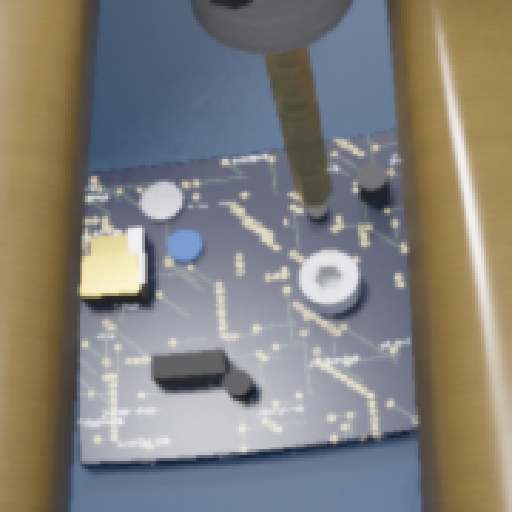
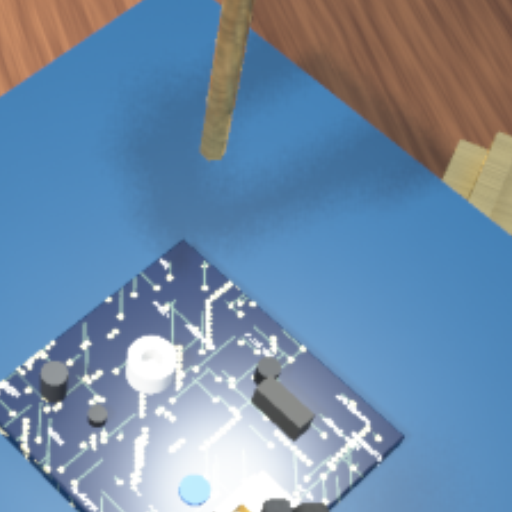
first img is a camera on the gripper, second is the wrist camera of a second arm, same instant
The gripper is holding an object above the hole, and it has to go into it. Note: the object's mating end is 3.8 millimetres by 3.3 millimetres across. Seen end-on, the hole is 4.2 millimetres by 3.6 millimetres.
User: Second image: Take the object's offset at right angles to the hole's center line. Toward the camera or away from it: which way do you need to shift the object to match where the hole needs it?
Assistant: Toward

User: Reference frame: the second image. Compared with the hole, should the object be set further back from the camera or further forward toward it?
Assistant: Further forward

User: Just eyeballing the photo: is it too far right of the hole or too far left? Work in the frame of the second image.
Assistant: It's too far right.
